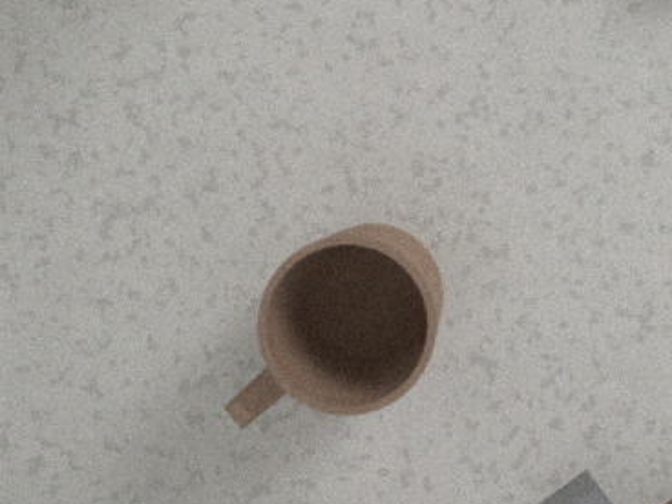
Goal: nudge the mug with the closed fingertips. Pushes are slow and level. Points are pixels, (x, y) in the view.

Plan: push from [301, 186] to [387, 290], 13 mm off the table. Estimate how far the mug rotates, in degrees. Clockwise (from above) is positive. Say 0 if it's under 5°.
42

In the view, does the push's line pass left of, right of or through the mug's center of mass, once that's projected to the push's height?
Right of it
